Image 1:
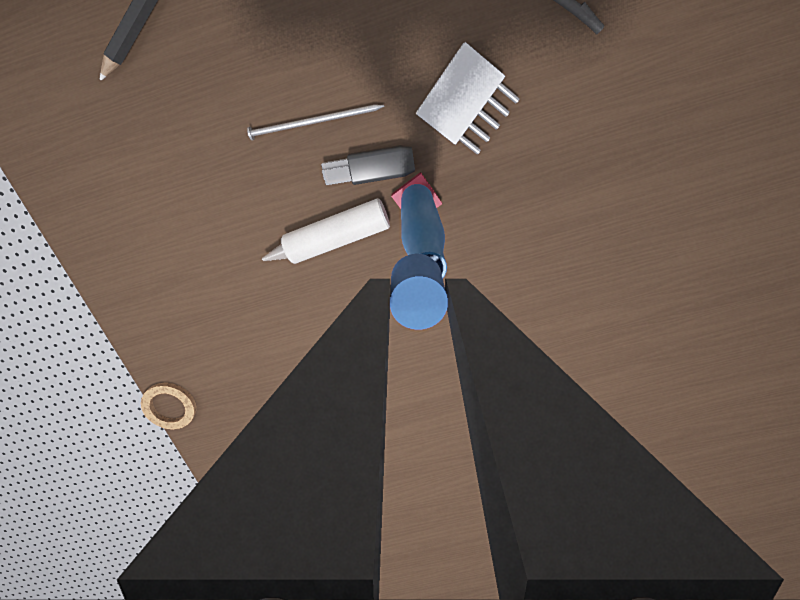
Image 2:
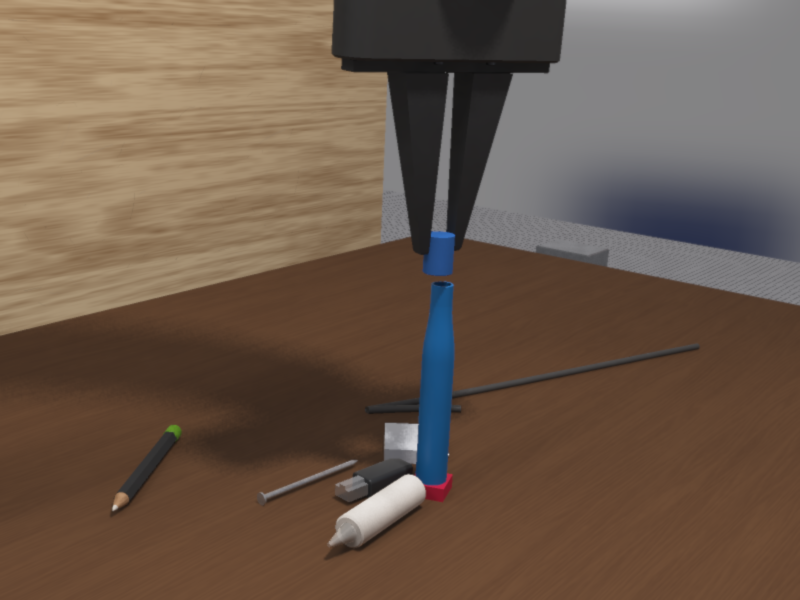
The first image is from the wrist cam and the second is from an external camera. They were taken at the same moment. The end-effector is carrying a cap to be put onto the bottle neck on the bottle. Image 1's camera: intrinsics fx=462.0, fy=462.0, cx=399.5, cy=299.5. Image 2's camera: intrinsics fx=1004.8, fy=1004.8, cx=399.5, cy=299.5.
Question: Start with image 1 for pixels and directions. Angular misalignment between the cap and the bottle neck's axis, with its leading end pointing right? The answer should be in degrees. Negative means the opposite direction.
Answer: 0
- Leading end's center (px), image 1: (416, 277)
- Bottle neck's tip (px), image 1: (428, 268)
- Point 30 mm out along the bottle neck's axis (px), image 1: (434, 304)
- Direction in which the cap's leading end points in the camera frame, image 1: [0.00, -0.40, 0.92]
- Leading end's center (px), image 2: (437, 272)
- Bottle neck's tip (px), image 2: (442, 284)
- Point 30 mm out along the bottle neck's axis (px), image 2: (445, 230)
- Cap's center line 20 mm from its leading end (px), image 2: (439, 236)
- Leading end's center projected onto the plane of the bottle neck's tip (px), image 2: (436, 285)
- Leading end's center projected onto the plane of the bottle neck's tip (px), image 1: (415, 270)
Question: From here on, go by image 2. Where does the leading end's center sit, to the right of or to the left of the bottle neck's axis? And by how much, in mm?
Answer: Left, 3.1 mm
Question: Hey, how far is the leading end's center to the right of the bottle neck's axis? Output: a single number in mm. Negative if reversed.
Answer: -3.1
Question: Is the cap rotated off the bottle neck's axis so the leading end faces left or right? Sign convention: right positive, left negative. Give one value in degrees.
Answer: 0
